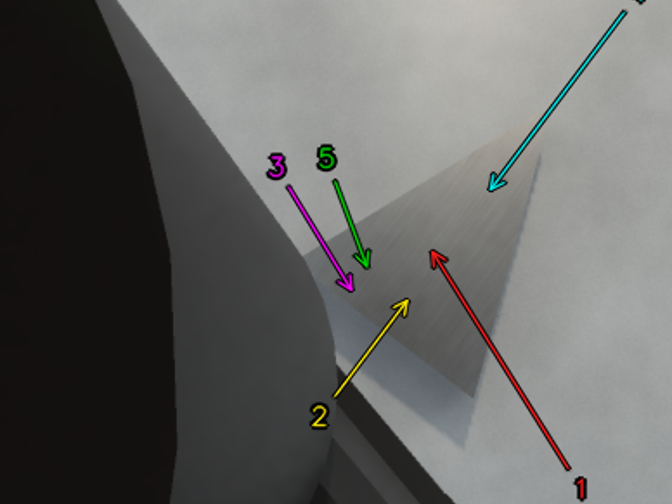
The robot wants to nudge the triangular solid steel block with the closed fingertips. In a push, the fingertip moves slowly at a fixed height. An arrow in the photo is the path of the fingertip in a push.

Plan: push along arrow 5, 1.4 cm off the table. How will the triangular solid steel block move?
It slides, and turns counterclockwise by about 25° (seen from above).

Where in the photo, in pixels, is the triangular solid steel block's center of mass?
(440, 256)

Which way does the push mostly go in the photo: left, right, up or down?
down
